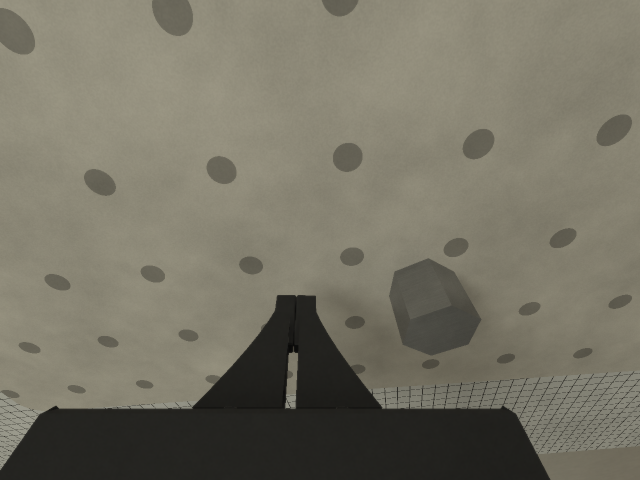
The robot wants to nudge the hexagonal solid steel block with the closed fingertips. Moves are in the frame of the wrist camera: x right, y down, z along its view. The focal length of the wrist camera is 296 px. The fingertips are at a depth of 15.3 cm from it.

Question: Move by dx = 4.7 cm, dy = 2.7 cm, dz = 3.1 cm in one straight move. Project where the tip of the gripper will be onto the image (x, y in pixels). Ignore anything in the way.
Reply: (376, 332)

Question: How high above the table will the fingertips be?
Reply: 1.5 cm

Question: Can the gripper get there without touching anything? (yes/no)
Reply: yes
